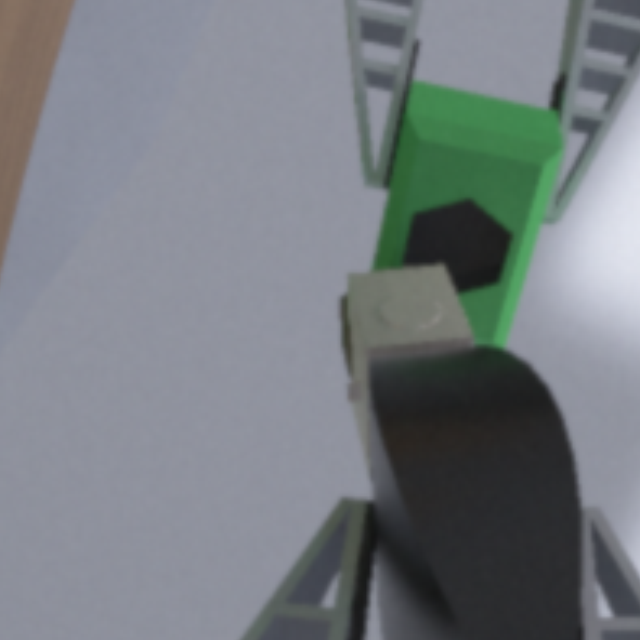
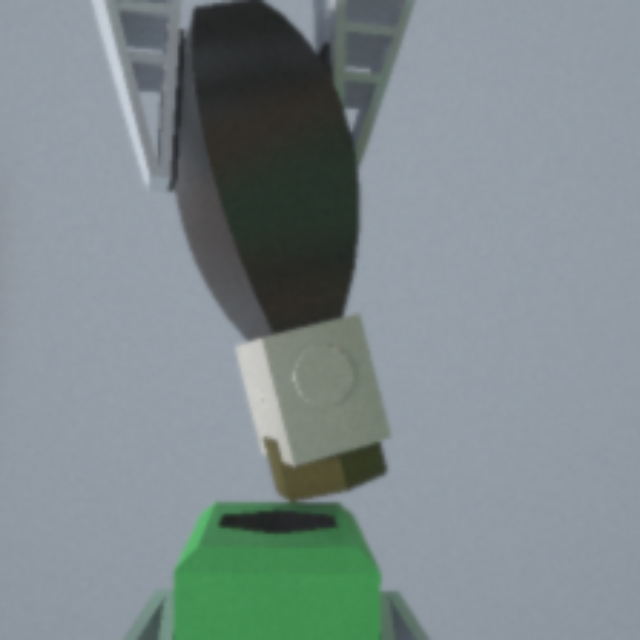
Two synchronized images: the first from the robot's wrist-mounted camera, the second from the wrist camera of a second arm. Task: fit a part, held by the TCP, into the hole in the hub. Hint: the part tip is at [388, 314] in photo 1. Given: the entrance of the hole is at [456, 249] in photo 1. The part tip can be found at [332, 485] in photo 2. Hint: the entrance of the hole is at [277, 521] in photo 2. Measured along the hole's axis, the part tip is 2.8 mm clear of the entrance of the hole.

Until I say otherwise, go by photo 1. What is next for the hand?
Swing the part's back end 14° left, pivoting on its tip. Turn it 11° clockwise, as seen from its back end. Shift the part 8.8 mm right and 10.1 mm to the near side. Then slide it straight in.
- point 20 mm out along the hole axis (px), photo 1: [454, 326]
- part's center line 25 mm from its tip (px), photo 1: [424, 428]
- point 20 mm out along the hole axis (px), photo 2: [278, 363]
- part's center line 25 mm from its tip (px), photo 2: [287, 310]
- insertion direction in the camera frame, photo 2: [0.00, 0.99, -0.17]
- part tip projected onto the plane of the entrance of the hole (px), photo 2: [332, 505]
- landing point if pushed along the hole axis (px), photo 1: [390, 303]
